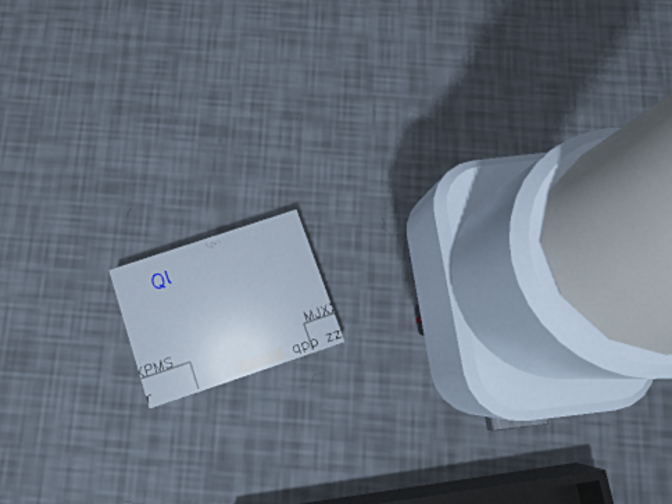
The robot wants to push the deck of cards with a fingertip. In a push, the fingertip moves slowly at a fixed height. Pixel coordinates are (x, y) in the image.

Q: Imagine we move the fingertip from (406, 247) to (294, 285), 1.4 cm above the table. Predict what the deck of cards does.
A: It slides along with almost no turn.
